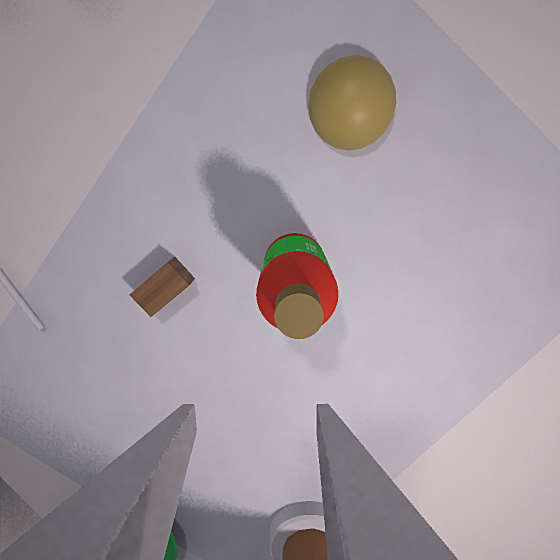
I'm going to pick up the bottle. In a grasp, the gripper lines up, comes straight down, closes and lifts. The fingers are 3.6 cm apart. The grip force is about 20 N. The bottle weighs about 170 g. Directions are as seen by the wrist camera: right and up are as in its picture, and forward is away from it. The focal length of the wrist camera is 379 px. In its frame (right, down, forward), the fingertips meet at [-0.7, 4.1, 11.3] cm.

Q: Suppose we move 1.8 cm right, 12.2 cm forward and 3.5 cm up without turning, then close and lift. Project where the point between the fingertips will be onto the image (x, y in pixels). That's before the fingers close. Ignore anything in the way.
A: [298, 290]

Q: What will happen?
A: It's held firmly, and lifts cleanly.

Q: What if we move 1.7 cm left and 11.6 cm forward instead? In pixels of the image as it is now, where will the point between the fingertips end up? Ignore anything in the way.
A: [240, 347]

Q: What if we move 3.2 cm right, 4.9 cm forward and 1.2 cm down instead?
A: [337, 404]

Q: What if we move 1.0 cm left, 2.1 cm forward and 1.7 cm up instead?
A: [230, 349]

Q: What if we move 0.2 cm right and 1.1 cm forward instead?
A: [265, 406]

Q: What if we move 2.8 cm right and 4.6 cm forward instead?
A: [330, 377]

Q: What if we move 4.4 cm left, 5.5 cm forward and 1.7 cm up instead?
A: [165, 334]

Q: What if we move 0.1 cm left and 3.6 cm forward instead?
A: [258, 384]

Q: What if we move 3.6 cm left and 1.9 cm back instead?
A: [104, 444]
